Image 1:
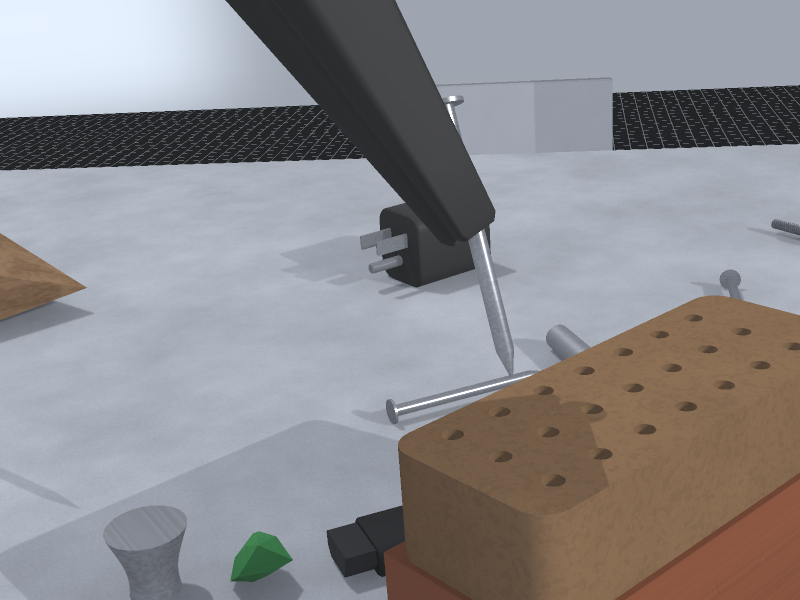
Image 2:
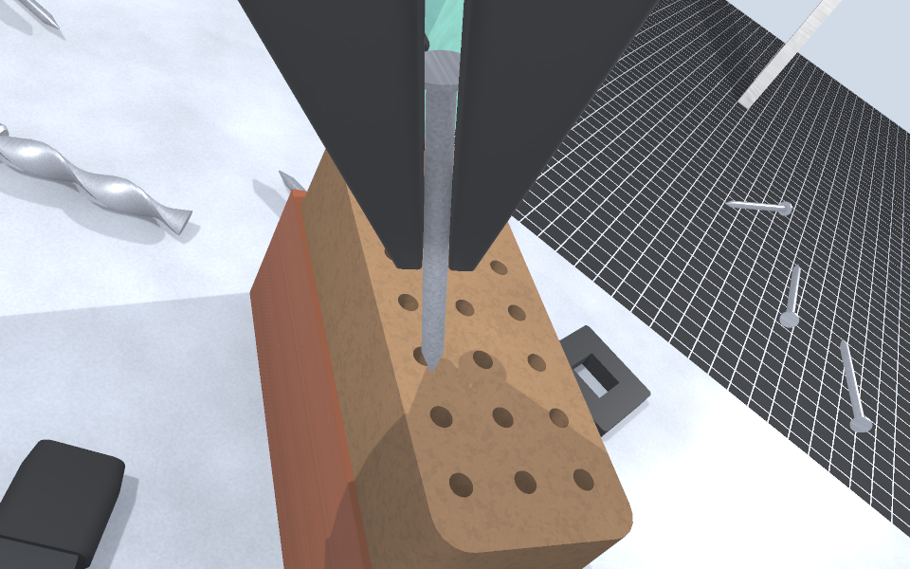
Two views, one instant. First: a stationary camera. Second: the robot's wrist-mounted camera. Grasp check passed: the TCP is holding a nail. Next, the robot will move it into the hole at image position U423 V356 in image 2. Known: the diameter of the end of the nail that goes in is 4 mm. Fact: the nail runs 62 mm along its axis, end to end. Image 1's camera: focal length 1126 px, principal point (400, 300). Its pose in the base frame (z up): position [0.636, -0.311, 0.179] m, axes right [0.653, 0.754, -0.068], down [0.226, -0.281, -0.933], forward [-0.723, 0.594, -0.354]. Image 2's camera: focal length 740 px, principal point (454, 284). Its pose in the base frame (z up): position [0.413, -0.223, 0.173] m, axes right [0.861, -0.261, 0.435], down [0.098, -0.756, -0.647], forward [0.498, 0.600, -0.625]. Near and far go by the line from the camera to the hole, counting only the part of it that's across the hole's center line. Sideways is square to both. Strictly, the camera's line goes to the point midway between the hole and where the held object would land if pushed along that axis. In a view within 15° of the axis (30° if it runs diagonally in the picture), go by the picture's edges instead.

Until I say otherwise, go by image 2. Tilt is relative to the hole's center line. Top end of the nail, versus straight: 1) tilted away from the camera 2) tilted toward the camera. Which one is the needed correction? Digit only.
1
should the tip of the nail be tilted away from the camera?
no
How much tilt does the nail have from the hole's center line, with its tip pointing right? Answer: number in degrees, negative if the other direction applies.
21
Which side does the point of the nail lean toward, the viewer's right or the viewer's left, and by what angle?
The viewer's right, 21°
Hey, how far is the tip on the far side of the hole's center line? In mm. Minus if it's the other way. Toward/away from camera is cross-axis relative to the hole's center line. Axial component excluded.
-7.0
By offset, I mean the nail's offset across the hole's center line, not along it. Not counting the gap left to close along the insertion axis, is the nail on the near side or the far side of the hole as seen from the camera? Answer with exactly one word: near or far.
near
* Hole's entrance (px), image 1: (543, 390)
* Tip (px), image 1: (511, 376)
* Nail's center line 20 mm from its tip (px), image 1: (489, 287)
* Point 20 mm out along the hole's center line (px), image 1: (541, 306)
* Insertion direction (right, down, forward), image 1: [0.07, 0.93, 0.35]
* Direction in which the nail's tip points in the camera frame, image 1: [0.24, 0.97, -0.01]
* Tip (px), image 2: (431, 370)
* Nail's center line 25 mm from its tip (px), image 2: (435, 274)
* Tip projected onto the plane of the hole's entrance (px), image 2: (420, 386)
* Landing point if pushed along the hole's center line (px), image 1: (512, 397)
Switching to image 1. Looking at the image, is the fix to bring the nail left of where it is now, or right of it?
The fix is to bring it right.
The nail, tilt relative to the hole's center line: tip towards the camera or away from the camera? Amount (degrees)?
20° towards
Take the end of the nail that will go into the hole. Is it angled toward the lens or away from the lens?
Toward the lens
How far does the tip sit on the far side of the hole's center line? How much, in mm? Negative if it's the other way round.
-3.4
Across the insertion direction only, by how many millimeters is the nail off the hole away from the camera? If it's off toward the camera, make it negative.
-3.4 mm
